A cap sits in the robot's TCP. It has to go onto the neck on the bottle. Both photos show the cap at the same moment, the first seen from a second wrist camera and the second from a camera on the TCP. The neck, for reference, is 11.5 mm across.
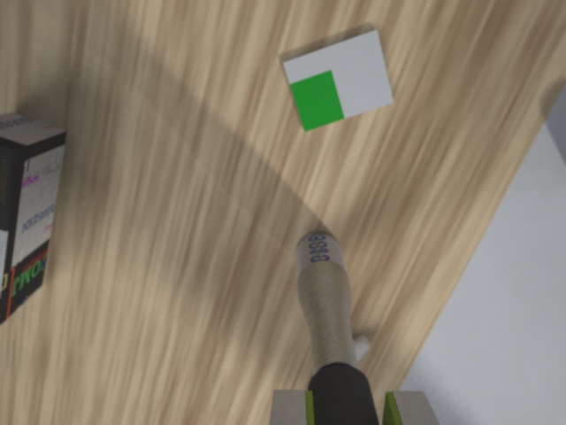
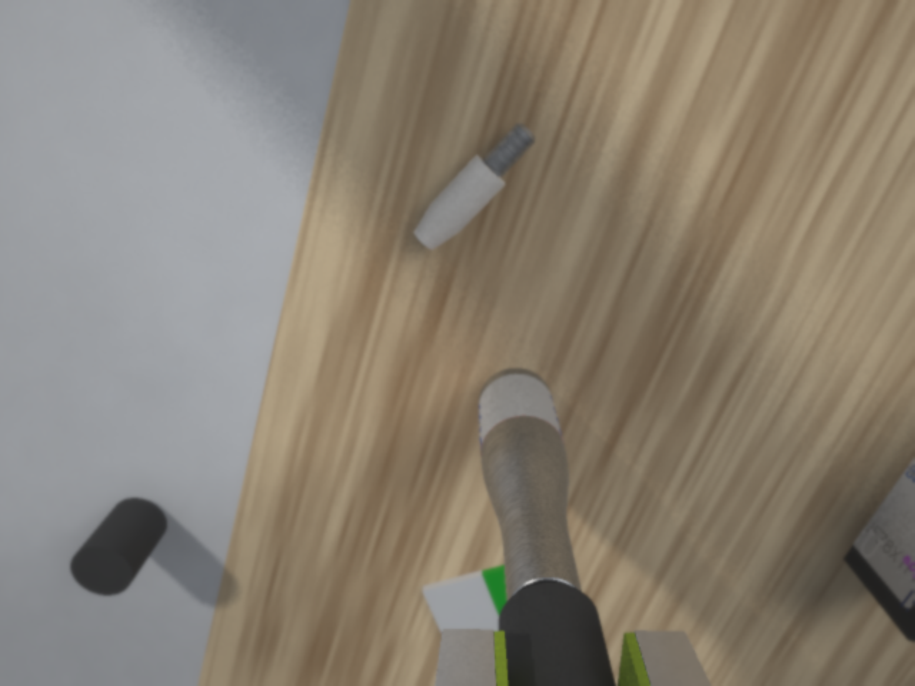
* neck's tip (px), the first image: (337, 380)
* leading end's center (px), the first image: (338, 388)
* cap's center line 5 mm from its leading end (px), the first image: (341, 405)
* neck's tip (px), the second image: (546, 609)
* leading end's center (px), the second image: (548, 621)
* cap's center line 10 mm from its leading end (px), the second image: (556, 679)
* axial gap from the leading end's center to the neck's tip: 2.4 mm
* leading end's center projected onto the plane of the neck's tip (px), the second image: (546, 609)
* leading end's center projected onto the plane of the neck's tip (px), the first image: (337, 380)
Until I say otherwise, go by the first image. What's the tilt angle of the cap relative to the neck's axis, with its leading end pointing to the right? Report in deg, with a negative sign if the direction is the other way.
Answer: 0
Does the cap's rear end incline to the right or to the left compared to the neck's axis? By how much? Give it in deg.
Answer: 0 degrees
